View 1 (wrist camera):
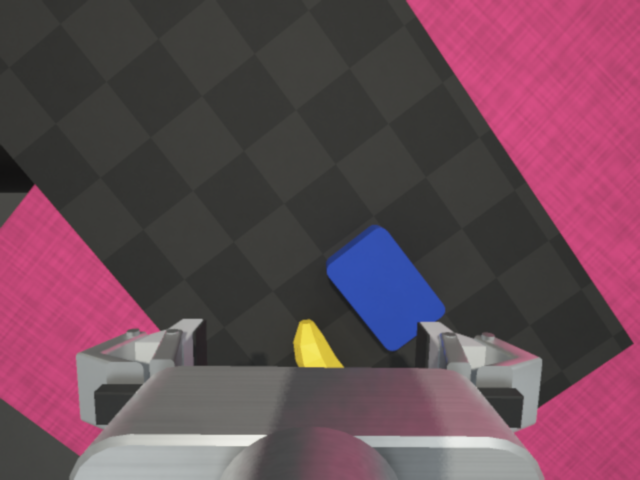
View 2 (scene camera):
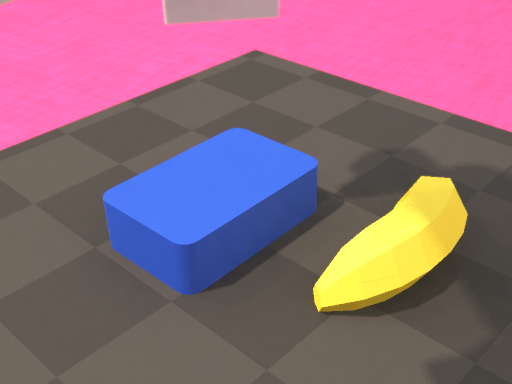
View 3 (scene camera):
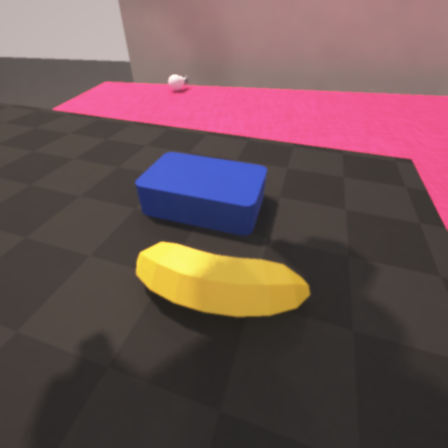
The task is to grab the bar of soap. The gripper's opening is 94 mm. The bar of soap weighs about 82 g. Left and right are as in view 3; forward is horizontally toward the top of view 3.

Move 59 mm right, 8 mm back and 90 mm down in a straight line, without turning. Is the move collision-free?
Yes
